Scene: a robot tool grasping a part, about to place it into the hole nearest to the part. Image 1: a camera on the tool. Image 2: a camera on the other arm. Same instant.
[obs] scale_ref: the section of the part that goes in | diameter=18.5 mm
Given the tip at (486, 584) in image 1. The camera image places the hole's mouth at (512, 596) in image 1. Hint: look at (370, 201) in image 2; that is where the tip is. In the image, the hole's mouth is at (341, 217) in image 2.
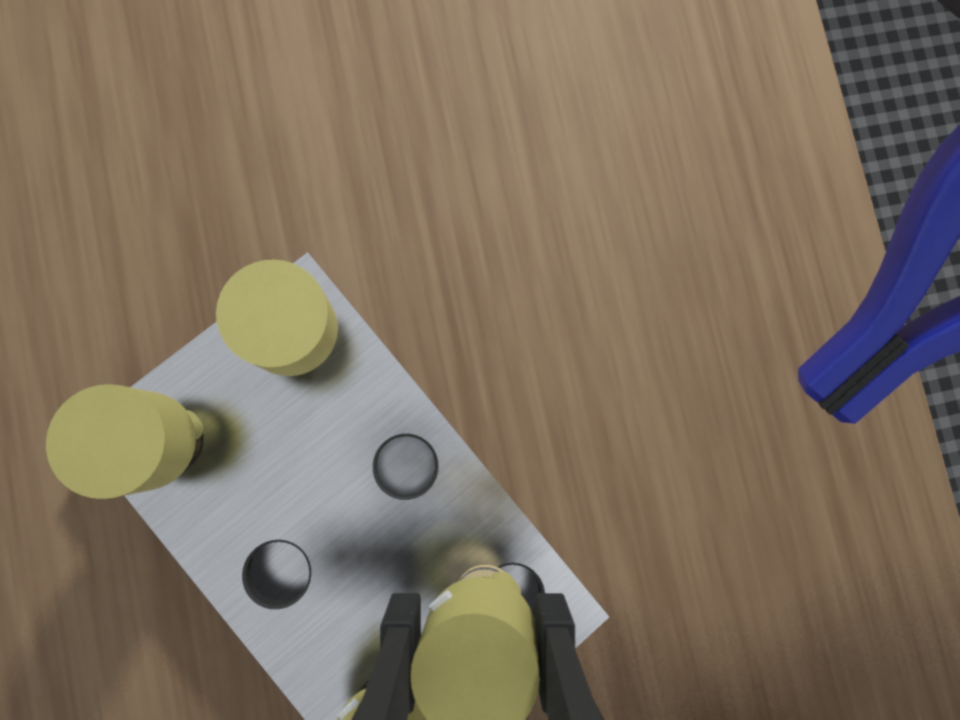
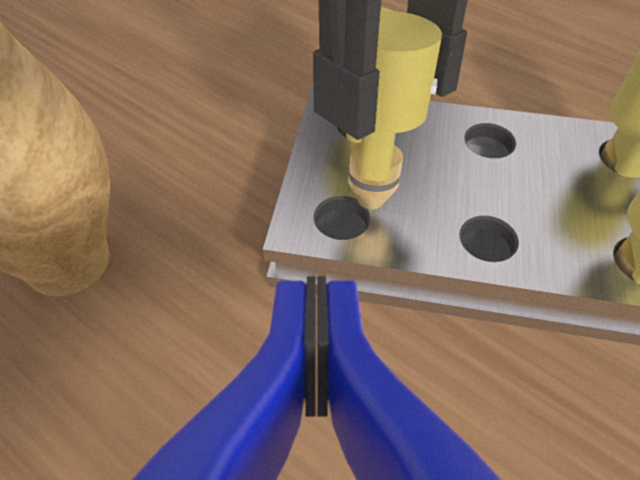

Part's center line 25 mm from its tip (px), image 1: (483, 612)
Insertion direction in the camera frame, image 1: [-0.09, 0.11, 0.99]
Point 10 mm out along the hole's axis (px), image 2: (342, 200)
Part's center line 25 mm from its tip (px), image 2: (377, 146)
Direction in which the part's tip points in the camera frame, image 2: [-0.03, 0.73, 0.69]
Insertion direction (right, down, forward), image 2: [0.00, 0.59, 0.81]
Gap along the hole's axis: 7.0 mm
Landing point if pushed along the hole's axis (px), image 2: (369, 213)
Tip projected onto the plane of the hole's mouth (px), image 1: (484, 580)
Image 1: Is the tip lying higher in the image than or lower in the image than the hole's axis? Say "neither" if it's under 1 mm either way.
Higher
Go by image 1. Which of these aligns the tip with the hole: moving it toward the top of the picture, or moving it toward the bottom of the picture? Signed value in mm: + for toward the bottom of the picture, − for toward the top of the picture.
5.5
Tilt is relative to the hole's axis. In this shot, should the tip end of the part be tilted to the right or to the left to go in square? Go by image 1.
It should be tilted to the left.
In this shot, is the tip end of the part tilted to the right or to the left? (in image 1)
It's tilted to the right.
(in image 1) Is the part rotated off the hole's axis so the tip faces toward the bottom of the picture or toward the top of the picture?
Up
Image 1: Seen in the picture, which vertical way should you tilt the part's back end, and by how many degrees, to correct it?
Up, 7°
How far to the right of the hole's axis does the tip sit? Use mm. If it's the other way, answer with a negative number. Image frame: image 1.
-9.4
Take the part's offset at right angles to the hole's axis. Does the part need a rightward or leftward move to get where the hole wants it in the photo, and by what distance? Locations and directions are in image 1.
Rightward, 9.4 mm
